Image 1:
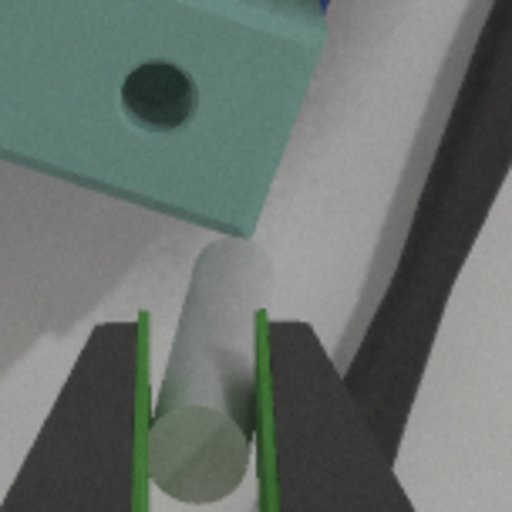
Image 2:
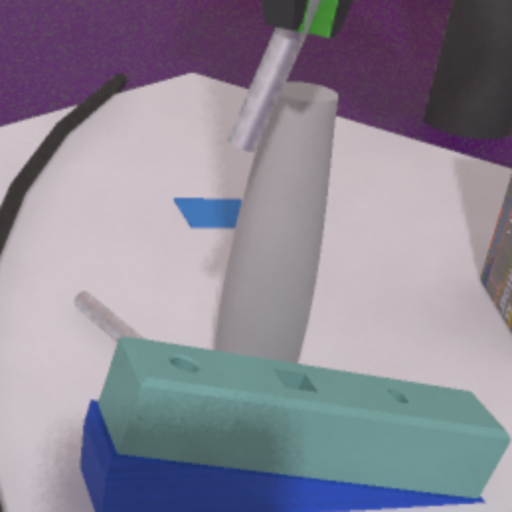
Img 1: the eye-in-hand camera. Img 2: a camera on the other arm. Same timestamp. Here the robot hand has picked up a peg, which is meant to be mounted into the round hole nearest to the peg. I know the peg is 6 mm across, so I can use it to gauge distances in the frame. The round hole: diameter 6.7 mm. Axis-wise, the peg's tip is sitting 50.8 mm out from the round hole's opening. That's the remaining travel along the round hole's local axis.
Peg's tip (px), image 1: [233, 277]
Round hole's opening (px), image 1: [156, 99]
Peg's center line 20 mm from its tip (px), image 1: [212, 377]
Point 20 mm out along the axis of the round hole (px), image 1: [153, 157]
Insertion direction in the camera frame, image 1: [0.01, -0.28, 0.96]
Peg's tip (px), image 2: [241, 146]
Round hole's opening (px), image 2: [185, 363]
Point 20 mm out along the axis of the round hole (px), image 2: [214, 284]
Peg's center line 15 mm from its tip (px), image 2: [272, 73]
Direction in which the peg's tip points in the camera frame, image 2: [-0.35, 0.81, 0.48]
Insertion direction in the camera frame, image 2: [-0.27, 0.81, 0.52]
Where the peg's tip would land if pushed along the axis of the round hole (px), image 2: [163, 363]
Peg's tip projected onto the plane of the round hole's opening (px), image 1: [222, 100]
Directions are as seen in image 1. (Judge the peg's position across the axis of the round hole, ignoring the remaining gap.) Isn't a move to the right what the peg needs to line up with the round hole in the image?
No
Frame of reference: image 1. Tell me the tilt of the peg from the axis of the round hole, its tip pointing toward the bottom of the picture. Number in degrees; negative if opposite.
1
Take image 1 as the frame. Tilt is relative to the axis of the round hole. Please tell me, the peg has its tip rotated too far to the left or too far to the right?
Too far to the right.
